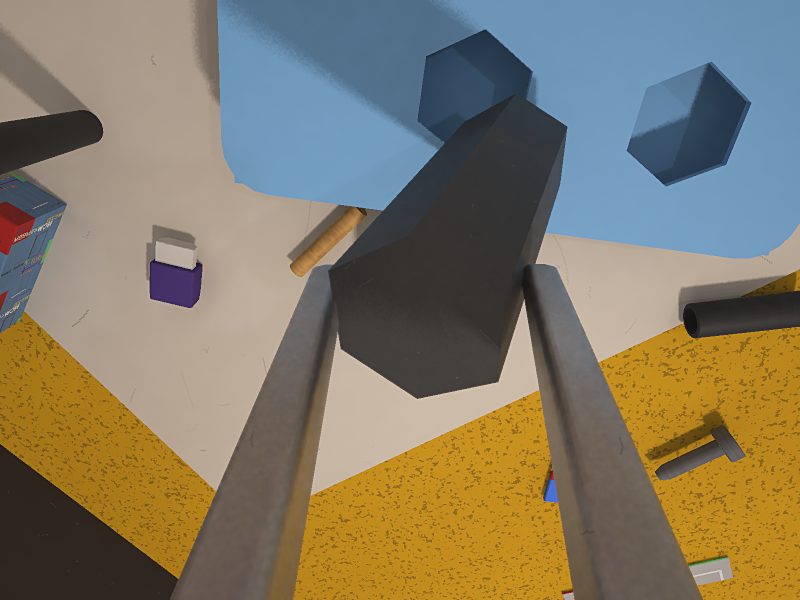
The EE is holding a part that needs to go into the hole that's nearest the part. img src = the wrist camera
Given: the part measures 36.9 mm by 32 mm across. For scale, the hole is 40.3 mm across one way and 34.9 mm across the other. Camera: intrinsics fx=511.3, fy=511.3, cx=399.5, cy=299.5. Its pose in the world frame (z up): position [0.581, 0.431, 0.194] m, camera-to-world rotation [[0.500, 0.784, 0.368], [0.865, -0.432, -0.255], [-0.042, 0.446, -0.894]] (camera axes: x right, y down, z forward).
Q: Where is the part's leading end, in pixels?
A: (512, 153)
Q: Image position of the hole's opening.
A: (473, 97)
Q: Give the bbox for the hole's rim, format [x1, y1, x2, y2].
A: [418, 32, 531, 155]
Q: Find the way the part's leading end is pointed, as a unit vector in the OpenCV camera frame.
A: [0.36, -0.55, 0.76]
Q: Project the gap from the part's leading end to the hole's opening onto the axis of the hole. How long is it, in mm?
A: Hard to tell when looking along the axis: roughly 0 to 16 mm. A side view would help.
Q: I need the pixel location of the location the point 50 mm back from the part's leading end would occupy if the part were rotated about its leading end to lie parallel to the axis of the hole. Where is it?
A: (545, 193)
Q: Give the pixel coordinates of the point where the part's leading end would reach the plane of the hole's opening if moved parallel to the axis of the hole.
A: (506, 146)
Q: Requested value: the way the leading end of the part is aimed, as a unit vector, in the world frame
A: [0.03, 0.35, -0.94]
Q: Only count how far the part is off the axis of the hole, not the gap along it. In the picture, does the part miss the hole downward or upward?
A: It misses downward in the picture.
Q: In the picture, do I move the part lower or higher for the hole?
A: Move it higher in the picture.
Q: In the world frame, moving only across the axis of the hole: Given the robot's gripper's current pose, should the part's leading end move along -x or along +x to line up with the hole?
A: -x
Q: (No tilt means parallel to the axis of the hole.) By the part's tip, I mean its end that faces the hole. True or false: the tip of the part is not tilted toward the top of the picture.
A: False
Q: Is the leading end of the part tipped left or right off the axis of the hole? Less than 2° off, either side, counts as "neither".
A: Right
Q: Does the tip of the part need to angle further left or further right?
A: Further left
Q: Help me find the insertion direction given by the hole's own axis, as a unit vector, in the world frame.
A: [0.00, 0.00, -1.00]
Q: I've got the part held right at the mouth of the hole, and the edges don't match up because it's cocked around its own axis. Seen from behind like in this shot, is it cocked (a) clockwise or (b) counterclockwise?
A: b
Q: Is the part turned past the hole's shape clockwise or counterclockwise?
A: counterclockwise
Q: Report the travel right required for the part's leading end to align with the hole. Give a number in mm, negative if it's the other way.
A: -12.3
